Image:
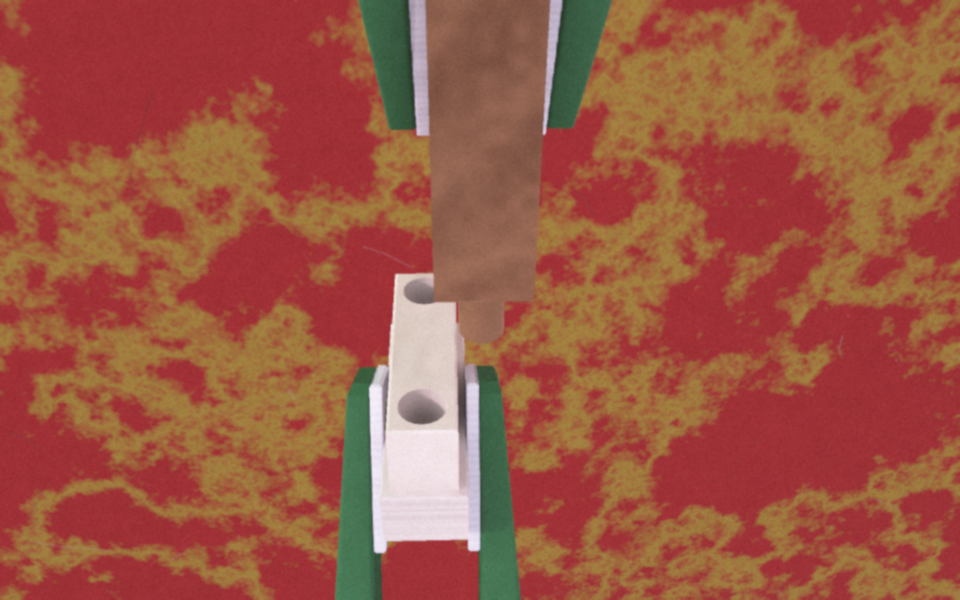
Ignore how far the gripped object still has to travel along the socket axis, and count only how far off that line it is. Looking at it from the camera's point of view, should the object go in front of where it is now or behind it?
front
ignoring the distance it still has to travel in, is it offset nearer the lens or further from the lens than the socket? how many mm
further from the lens, 4.8 mm
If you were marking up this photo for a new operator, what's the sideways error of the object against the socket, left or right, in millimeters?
Right, 9.1 mm
